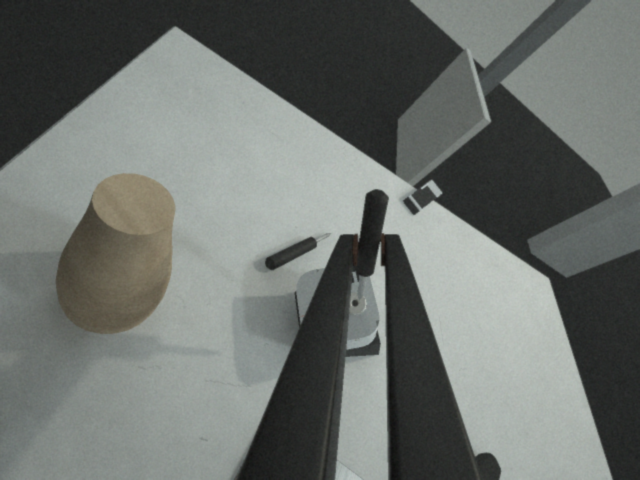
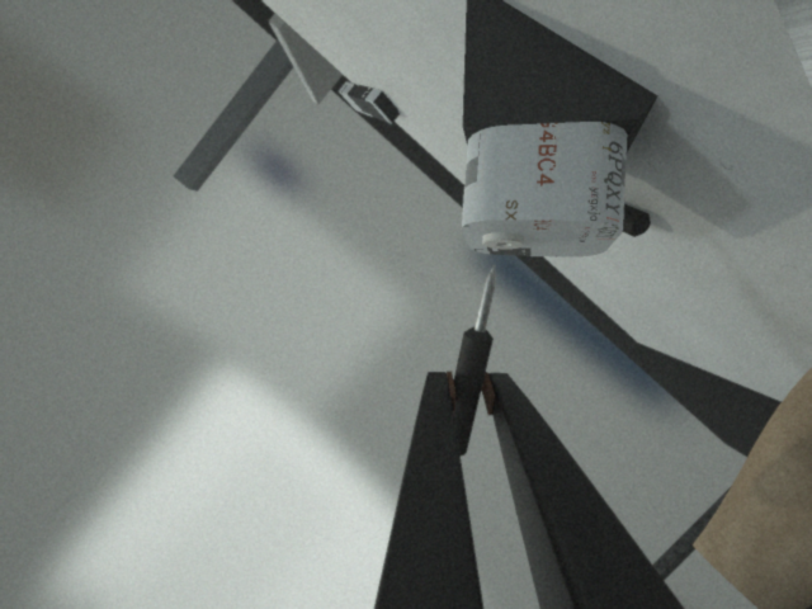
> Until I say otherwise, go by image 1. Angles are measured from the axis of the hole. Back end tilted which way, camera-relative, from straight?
Away from the camera.

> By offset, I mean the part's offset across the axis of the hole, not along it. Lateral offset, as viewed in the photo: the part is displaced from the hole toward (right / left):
Right

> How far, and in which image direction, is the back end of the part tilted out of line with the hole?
4.7° to the right

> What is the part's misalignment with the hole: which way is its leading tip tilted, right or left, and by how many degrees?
Left, 4.7 degrees

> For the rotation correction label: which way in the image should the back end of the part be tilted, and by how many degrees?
Left, 4.7°
